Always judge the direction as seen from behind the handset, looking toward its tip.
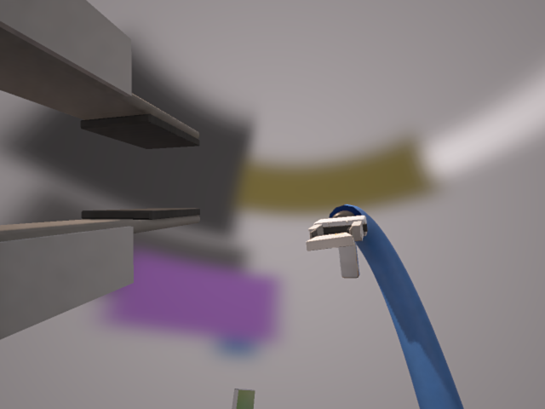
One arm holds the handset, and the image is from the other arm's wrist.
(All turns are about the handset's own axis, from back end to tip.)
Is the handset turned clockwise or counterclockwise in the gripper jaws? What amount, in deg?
clockwise, 4°
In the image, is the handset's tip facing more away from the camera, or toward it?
toward
